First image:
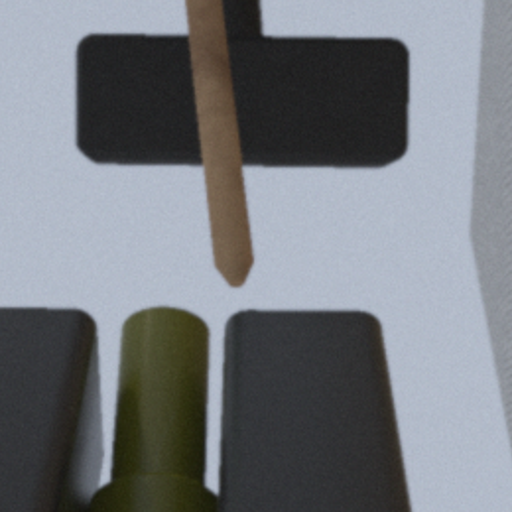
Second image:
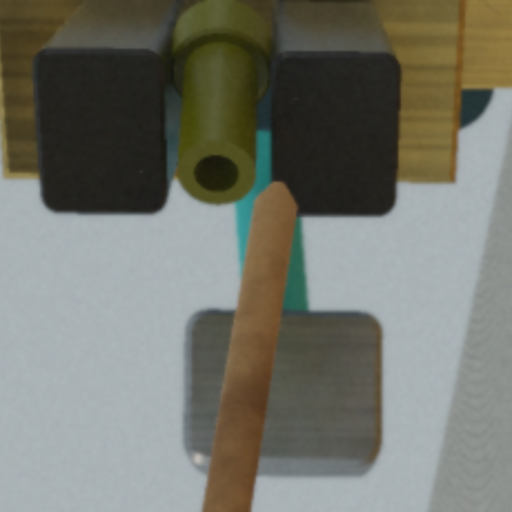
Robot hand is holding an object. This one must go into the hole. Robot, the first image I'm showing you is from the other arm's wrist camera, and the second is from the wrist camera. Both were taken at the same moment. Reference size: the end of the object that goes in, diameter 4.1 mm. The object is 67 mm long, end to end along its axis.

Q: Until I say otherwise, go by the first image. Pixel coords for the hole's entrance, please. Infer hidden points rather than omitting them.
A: (165, 333)

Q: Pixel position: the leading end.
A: (236, 283)

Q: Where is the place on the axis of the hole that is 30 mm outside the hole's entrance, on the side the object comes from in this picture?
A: (178, 98)

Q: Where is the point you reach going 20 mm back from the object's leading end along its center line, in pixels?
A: (217, 121)

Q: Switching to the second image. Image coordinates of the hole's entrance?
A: (216, 173)

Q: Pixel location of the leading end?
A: (278, 187)

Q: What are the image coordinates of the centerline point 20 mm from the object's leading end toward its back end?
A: (252, 352)

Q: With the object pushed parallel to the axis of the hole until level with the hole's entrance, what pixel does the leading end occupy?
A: (278, 118)

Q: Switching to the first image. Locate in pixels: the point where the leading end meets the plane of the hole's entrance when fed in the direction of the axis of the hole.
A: (235, 375)

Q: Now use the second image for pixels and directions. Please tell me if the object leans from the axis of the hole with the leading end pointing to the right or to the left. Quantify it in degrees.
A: 6 deg right

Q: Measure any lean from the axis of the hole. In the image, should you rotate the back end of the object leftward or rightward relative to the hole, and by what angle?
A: Rightward, 6°

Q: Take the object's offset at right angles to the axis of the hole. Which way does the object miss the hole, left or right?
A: right

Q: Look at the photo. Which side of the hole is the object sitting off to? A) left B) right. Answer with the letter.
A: B

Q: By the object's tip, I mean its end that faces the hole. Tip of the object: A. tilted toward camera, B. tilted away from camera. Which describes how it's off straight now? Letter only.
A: A

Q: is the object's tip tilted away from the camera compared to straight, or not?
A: no

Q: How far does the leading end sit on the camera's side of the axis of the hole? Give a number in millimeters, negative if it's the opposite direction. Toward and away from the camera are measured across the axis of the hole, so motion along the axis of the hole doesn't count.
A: 6.9

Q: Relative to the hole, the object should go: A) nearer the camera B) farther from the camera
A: B

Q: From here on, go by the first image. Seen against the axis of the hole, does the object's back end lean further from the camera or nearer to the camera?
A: nearer

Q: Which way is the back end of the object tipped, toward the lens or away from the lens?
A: Toward the lens
